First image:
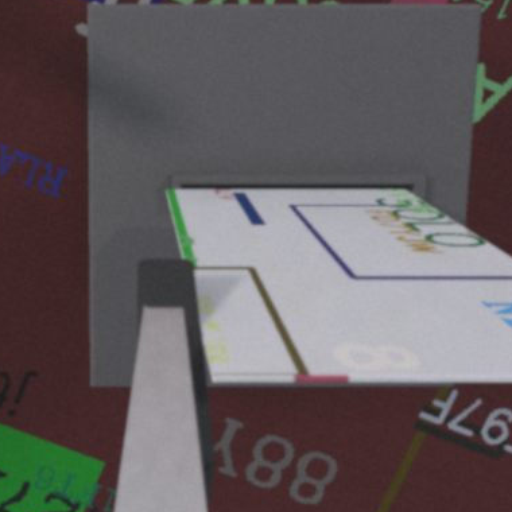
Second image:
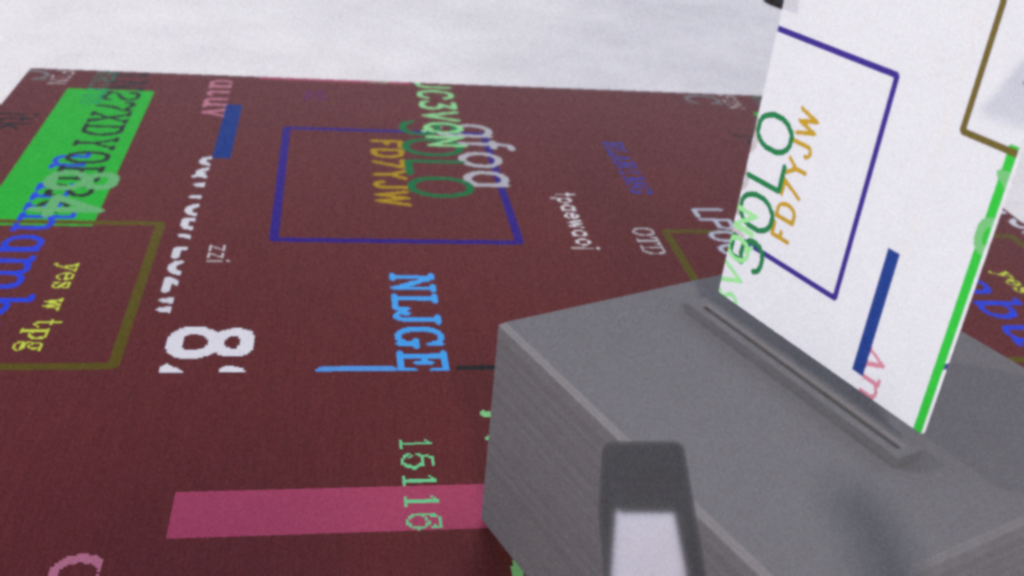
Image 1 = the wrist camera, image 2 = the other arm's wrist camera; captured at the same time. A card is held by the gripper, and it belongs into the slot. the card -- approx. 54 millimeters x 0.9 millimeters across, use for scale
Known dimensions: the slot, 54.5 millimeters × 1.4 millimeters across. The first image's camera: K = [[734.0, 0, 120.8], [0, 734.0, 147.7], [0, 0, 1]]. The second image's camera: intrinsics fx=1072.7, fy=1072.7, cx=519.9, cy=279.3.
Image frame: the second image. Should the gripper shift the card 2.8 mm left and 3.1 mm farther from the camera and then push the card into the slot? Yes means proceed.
Yes. It's already straight, so go ahead.
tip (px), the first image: (285, 191)
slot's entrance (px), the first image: (298, 188)
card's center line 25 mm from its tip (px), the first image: (314, 222)
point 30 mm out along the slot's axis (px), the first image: (335, 221)
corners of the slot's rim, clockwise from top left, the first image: (185, 185), (410, 185), (410, 191), (185, 191)
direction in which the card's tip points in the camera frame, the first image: [0.00, -0.19, 0.98]
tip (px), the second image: (811, 356)
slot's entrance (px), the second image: (792, 368)
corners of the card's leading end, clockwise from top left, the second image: (722, 295), (726, 294), (918, 429), (914, 430)
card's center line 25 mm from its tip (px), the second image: (844, 237)
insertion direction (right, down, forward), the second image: [-0.09, 0.88, 0.47]
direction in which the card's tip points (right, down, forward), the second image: [-0.11, 0.89, 0.45]
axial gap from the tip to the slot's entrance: 5.4 mm
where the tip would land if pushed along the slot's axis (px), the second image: (805, 379)
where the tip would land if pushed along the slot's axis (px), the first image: (280, 186)
